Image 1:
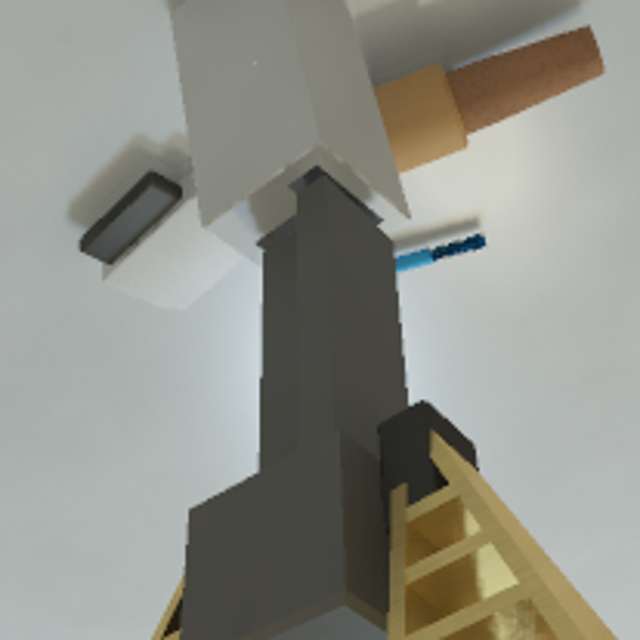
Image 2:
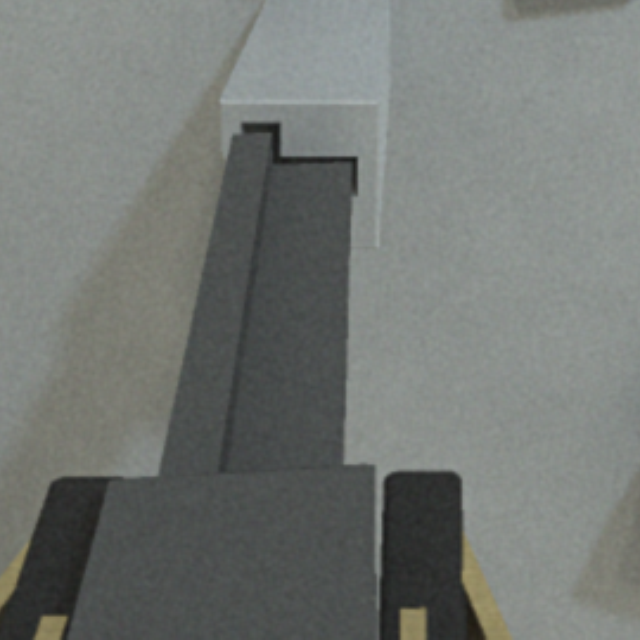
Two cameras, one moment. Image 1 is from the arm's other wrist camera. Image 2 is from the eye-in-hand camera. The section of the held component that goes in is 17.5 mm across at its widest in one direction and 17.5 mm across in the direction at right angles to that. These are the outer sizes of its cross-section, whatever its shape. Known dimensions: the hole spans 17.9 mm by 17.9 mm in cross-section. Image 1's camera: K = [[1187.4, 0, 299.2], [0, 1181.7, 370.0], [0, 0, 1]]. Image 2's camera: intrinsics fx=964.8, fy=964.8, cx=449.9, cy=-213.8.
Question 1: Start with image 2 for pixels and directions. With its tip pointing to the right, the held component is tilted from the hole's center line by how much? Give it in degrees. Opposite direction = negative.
-5
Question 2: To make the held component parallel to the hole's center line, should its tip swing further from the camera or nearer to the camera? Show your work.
If it were straight, the held component would be seen about 30° from end-on
It's seen about 39° from end-on
Its tail end leans 39 - 30 = 9° further from the camera, so its tip points nearer to the camera
So: Further
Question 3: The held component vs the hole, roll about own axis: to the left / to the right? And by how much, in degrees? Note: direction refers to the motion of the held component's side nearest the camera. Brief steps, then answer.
Across its tip, its midline runs from [235, 183] to [351, 179]
Matched to the hole, that would run from [235, 183] to [351, 179]
So it's rolled about 0°
So: 0°
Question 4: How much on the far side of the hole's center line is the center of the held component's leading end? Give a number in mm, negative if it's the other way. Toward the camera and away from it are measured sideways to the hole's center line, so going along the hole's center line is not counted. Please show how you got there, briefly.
Image 2: tip at [293, 181], hole at [299, 176]
Image 1: tip at [316, 236], hole at [308, 223]
Let g be the gap along the axis, d the offset away from image 2's camera, and s the offset to the right in image 2
s ≈ -0.7 mm
In image 2 it looks 0.8 mm out along the axis: 0.49 g + 0.87 d = 0.8
In image 1 it looks 2.3 mm out along the axis: 0.72 g - 0.66 d + 0.2 s = 2.3
Solving: g = 2.8 mm, d = -0.7 mm
So: -0.7
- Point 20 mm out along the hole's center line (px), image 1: [329, 317]
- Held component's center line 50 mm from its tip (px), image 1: [323, 483]
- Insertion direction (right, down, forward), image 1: [-0.15, -0.78, 0.60]
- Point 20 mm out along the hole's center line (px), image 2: [281, 254]
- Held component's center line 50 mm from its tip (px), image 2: [255, 513]
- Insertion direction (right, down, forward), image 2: [-0.03, -0.12, 0.99]
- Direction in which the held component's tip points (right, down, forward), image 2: [-0.08, -0.29, 0.95]
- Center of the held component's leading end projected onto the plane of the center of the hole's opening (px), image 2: [296, 172]
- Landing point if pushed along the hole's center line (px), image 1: [313, 224]
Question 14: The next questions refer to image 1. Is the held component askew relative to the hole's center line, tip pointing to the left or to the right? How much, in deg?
Right, 7°
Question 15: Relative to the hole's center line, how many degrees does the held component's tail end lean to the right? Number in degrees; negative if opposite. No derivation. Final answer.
-7
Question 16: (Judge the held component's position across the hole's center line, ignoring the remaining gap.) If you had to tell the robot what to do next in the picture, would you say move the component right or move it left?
I'd say move it left.
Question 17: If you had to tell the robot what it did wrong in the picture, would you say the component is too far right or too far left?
I'd say it's too far right.
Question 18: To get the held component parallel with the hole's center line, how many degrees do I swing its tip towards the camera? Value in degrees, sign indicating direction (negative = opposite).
+7
